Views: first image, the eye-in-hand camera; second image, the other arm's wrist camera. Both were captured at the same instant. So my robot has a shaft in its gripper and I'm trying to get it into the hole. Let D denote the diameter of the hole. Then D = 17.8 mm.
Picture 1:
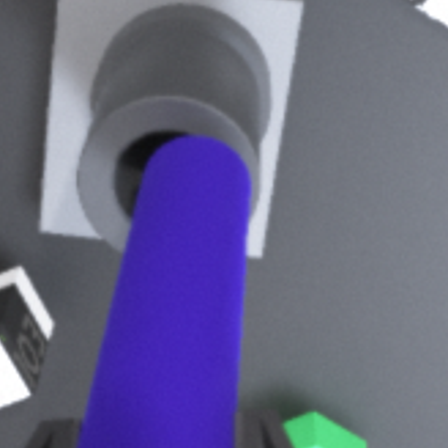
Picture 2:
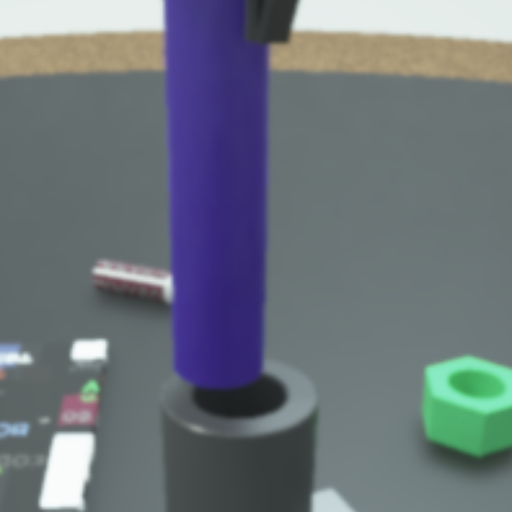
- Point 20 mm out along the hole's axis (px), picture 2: [239, 295]
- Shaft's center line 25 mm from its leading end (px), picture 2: [218, 242]
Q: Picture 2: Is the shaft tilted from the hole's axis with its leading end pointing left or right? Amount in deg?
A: Left, 0.9 degrees
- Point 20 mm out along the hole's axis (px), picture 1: [159, 242]
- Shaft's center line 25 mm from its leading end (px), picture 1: [184, 262]
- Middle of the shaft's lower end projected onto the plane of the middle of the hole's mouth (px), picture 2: [218, 384]
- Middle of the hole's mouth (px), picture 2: [239, 393]
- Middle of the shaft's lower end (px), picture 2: [218, 365]
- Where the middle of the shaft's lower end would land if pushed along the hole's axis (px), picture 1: [198, 175]
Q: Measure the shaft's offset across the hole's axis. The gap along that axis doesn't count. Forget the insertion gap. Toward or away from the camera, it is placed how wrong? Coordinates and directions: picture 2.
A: Too far away from the camera
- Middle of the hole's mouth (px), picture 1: [168, 184]
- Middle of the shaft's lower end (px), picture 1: [196, 186]
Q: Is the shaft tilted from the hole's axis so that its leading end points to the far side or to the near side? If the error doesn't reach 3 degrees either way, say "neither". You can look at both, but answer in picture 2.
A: neither
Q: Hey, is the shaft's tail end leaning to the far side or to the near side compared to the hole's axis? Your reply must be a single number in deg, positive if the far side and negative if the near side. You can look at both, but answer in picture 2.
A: -1.2
